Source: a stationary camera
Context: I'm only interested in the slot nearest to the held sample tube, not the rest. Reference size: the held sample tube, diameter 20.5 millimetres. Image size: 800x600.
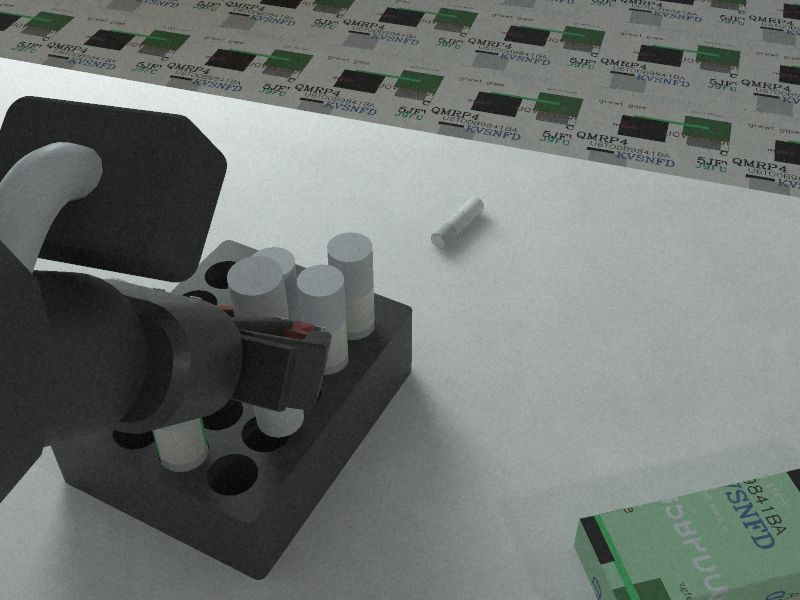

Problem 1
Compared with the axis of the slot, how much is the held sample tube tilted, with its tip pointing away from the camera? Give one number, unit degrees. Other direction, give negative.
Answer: 3

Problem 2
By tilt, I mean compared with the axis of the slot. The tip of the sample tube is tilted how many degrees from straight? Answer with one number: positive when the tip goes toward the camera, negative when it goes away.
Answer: -3°

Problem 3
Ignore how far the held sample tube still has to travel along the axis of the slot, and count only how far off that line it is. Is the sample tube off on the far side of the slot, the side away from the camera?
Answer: Yes

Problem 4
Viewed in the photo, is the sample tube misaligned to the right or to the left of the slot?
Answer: Right

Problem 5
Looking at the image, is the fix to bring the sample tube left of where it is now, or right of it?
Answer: The fix is to bring it left.

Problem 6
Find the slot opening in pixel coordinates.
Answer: (266,432)

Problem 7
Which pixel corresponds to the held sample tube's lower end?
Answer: (280,419)

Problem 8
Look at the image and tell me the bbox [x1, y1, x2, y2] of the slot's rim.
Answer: [241, 413, 290, 452]

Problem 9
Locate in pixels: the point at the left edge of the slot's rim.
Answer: (241,436)

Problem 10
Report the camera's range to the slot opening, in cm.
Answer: 43.0 cm

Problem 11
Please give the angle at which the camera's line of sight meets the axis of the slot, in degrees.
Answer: 39°

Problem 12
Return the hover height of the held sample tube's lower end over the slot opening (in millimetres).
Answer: 4.0 mm

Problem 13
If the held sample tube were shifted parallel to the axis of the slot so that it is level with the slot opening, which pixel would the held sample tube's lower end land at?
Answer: (281,425)
